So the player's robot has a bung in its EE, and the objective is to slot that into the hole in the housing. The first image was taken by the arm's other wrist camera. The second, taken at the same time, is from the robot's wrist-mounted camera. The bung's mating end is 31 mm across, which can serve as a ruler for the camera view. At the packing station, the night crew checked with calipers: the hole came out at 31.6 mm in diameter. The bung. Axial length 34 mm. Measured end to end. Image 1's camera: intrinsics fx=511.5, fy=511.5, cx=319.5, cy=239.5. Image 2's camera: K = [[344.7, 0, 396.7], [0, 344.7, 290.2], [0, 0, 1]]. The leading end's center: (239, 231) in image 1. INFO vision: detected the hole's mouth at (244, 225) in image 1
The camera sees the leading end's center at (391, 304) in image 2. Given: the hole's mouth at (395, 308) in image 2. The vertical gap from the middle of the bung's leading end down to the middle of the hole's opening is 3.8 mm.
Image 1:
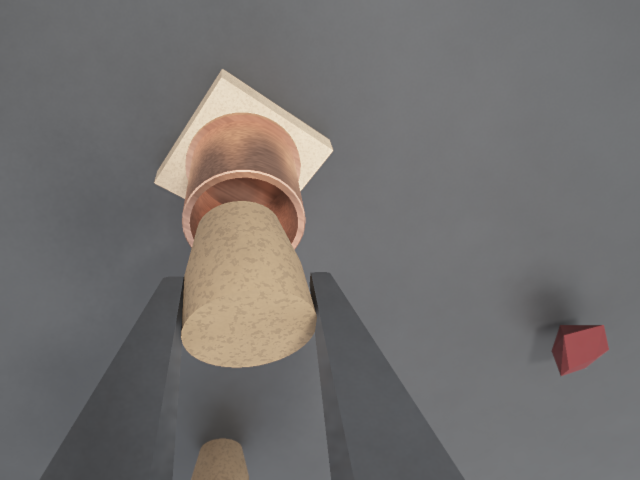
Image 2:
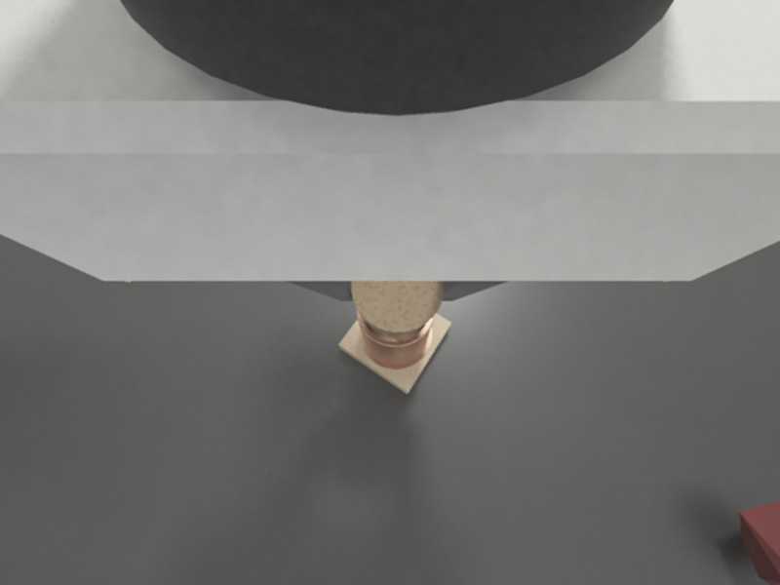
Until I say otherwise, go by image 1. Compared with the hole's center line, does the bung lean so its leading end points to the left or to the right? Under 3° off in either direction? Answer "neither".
Left
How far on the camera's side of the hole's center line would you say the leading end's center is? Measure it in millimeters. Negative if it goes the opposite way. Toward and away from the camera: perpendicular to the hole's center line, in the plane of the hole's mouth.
0.2
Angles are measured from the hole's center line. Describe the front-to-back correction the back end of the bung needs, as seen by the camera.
Leaning toward the camera
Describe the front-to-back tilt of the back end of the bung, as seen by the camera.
Leaning away from the camera
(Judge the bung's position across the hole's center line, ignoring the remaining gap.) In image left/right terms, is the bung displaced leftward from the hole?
Yes
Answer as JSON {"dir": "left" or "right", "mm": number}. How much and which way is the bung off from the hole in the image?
{"dir": "left", "mm": 1.7}
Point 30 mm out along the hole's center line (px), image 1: (245, 292)
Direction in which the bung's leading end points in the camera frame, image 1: [-0.19, -0.72, 0.67]
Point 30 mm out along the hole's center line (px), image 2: (395, 278)
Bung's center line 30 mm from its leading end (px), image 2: (397, 288)
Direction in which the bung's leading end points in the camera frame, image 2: [-0.08, 0.24, 0.97]
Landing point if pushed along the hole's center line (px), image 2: (391, 307)
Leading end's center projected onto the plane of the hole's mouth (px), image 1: (239, 224)
